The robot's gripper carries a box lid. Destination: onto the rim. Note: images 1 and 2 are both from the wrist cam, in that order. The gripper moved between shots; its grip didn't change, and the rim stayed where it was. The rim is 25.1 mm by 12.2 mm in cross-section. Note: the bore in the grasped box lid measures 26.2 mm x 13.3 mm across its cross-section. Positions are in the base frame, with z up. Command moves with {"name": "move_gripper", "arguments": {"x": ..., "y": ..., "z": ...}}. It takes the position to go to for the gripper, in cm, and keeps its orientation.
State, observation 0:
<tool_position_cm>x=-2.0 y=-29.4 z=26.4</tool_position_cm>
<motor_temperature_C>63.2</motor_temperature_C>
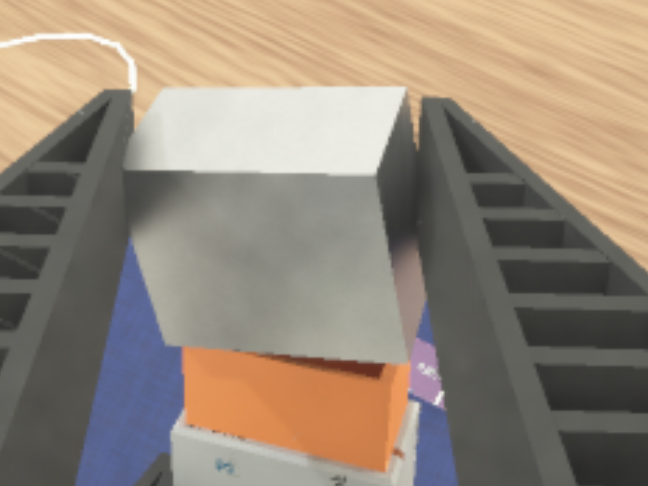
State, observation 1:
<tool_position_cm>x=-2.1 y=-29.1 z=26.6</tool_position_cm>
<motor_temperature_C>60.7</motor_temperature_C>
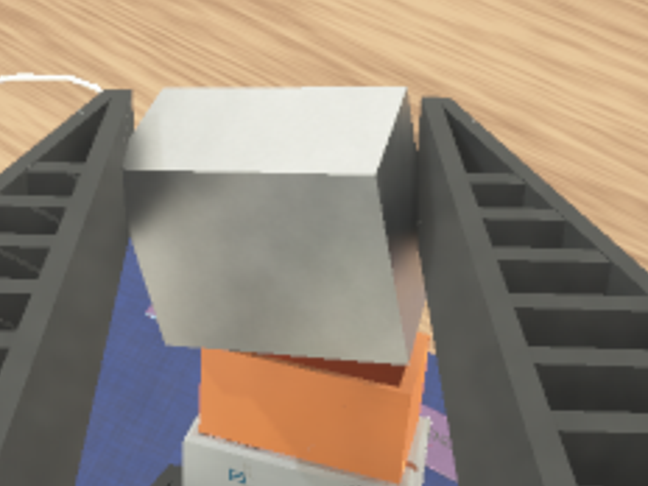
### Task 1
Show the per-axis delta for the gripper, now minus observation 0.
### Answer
x=-0.1 y=0.3 z=0.2
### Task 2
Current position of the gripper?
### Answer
x=-2.1 y=-29.1 z=26.6
